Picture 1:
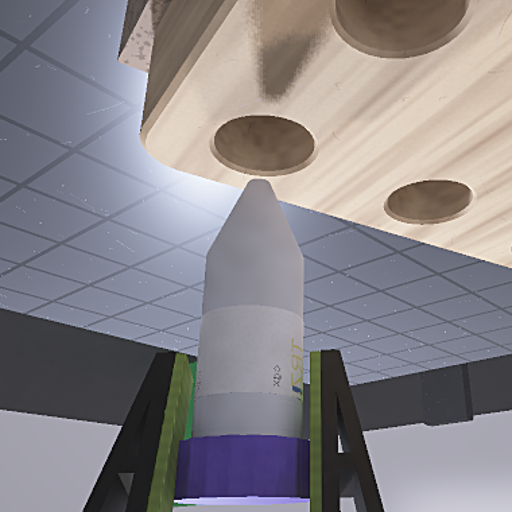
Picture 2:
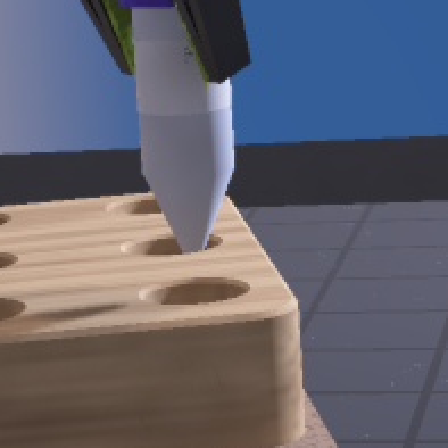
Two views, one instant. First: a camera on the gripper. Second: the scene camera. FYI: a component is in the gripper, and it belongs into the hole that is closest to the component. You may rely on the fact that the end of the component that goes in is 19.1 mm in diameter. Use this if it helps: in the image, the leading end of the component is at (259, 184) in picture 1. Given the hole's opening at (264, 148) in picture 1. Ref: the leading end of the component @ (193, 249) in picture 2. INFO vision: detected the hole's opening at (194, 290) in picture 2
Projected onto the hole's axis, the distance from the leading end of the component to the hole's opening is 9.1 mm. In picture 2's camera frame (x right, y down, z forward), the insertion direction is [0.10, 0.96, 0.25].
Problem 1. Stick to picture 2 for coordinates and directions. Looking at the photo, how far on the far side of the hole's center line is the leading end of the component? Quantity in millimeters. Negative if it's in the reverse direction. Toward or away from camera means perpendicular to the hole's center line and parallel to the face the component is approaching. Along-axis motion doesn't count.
-1

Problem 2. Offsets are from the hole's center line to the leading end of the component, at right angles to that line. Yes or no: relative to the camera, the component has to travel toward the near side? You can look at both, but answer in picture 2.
No

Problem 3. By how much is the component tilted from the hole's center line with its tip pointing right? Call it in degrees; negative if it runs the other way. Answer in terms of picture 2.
0
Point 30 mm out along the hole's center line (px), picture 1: (259, 277)
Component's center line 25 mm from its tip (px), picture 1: (253, 296)
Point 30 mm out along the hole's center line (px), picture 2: (184, 150)
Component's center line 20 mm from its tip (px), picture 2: (187, 155)
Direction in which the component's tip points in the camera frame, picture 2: [0.09, 0.96, 0.25]
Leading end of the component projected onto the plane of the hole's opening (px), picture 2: (196, 291)
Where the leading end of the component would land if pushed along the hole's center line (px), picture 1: (260, 147)
